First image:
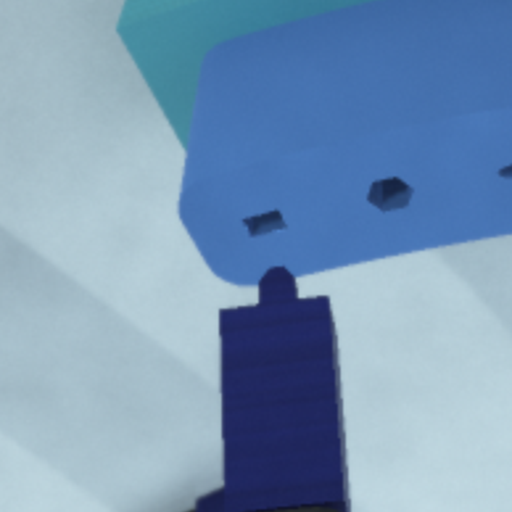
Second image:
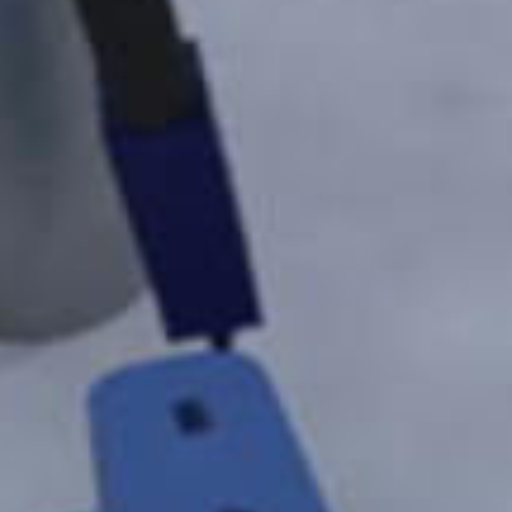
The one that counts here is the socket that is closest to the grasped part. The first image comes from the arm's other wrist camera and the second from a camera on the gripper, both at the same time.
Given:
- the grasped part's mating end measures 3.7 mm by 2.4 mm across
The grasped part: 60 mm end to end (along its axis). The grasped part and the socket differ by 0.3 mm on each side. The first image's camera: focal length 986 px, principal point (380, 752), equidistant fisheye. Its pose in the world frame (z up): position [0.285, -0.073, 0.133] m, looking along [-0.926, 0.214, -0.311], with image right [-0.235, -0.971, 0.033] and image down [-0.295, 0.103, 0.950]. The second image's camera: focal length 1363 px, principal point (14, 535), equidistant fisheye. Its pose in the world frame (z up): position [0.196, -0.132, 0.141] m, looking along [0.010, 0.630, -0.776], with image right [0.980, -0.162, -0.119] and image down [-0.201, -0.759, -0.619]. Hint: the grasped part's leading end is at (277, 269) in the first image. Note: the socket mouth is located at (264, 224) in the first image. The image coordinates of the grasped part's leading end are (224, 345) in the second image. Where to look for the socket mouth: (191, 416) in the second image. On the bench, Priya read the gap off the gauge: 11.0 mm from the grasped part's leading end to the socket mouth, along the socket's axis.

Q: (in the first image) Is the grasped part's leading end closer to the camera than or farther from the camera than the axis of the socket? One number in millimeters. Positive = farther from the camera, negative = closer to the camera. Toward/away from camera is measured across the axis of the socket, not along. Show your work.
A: The first image: leading end at (277, 269), socket at (264, 224)
The second image: leading end at (224, 345), socket at (191, 416)
Let g be the gap along the axis, d the offset away from the first image's camera, and s the offset to the right in the first image
s ≈ 1.6 mm
In the first image it looks 4.7 mm out along the axis: 0.66 g + 0.75 d - 0.01 s = 4.7
In the second image it looks 3.2 mm across the axis (right is positive): -0.99 d - 0.13 s = 3.2
Solving: g = 11.1 mm, d = -3.4 mm
=> -3.4
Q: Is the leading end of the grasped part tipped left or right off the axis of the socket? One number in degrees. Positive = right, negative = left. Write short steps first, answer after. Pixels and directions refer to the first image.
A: Leading end at (277, 269)
20 mm back along its center line: (286, 441)
If it were straight, that would be at (272, 421)
The difference has a component of 15.5 px right
At about 10.95 px/mm, that's 15.5 / 10.95 = 1.4 mm
Its back end leans asin(1.4 / 20) = 4° that way, so its leading end points left
=> -4
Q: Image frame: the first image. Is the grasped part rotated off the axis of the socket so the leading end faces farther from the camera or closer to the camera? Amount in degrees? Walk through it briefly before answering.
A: If it were straight, the grasped part would be seen about 44° from end-on
It's seen about 54° from end-on
Its back end leans 54 - 44 = 10° farther from the camera, so its leading end points closer to the camera
=> 10° closer
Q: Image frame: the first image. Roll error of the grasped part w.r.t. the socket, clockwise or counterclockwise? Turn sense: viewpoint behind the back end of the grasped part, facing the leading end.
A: Clockwise
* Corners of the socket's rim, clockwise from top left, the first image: (242, 220), (278, 210), (287, 228), (251, 237)
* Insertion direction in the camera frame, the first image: [-0.03, -0.95, 0.31]
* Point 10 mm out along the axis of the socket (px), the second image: (188, 339)
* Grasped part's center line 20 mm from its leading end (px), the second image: (175, 171)
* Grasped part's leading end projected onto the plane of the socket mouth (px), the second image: (225, 431)
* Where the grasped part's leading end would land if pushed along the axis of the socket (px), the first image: (280, 202)
